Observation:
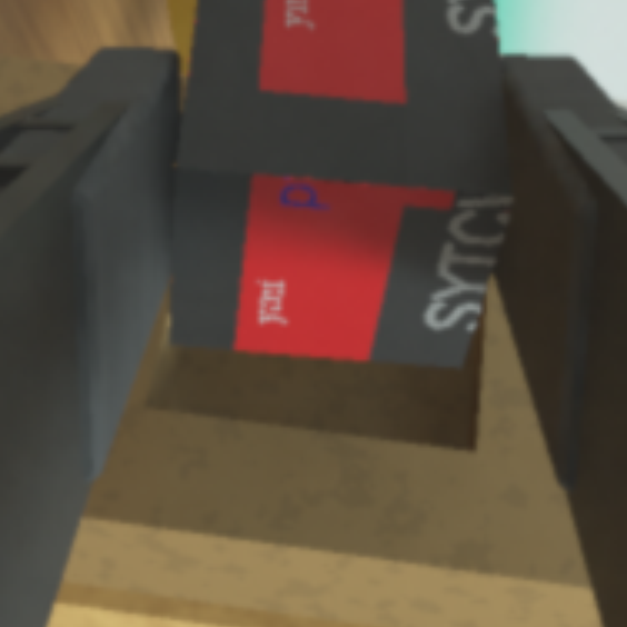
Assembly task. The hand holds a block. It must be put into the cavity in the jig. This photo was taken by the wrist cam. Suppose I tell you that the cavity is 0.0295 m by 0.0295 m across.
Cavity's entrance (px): (330, 299)
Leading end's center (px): (319, 244)
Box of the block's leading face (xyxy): [168, 134, 461, 368]
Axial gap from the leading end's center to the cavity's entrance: 8.0 mm
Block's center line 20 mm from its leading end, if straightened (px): (327, 81)
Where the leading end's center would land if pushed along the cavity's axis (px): (316, 298)
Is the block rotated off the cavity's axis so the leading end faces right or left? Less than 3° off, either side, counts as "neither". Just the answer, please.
Left
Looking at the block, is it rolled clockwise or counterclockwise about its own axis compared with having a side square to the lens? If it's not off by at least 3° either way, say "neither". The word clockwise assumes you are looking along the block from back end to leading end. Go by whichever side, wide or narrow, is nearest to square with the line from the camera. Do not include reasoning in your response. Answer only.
Counterclockwise
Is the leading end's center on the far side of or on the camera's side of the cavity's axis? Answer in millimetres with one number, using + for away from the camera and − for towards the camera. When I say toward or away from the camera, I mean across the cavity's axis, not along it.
0.0
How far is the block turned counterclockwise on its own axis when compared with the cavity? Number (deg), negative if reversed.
7
